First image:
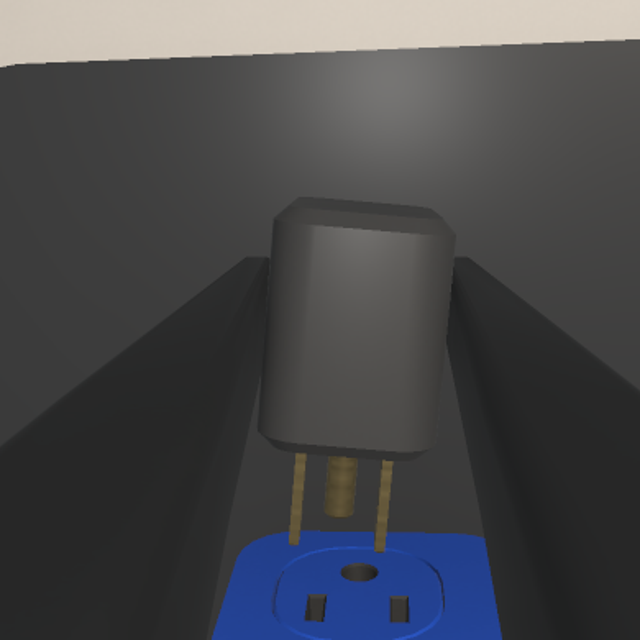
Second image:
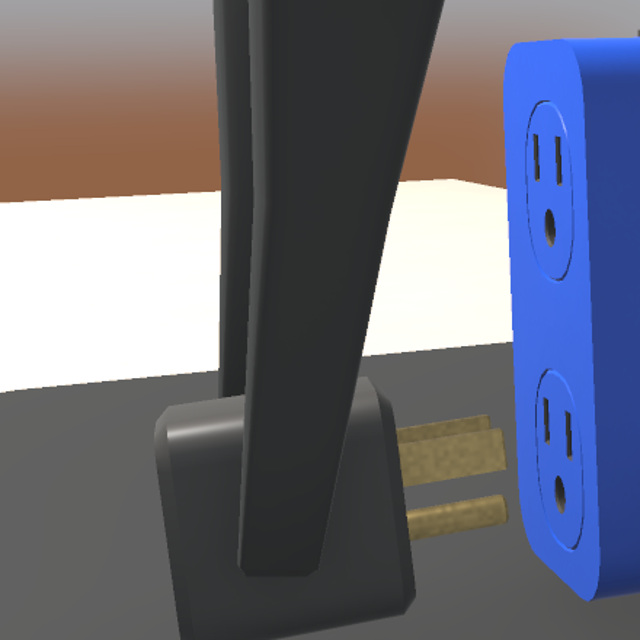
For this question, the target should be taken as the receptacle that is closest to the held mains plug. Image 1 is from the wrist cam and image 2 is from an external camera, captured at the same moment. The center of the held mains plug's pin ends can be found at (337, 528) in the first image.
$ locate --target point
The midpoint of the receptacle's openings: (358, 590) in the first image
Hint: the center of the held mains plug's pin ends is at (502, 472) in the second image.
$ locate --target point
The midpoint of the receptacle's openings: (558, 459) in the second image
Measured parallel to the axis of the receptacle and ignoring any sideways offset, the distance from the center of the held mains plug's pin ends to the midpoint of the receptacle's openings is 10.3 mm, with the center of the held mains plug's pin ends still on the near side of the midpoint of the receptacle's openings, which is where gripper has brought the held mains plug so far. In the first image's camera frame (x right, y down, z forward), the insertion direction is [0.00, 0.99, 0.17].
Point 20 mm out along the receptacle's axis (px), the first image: (358, 470)
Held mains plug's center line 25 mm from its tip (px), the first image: (351, 371)
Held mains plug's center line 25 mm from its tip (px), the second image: (341, 500)
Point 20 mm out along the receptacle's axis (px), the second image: (436, 473)
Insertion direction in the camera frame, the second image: [0.92, -0.06, 0.38]
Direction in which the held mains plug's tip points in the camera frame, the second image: [0.95, -0.13, 0.30]
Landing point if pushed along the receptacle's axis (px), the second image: (564, 464)
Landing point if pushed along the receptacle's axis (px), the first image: (337, 589)

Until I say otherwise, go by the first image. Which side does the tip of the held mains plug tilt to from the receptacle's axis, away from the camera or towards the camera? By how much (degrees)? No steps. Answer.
4 degrees towards

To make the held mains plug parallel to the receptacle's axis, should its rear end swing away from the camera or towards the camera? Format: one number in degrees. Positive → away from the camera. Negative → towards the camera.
-4

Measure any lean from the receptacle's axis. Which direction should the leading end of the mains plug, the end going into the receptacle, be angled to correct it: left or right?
right

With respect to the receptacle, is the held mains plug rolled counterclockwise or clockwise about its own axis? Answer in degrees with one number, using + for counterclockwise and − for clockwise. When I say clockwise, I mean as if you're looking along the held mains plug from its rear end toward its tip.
2

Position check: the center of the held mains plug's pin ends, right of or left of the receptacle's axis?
Left

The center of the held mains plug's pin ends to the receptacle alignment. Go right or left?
Right

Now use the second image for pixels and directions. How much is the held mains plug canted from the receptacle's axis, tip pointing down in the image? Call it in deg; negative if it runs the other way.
-3
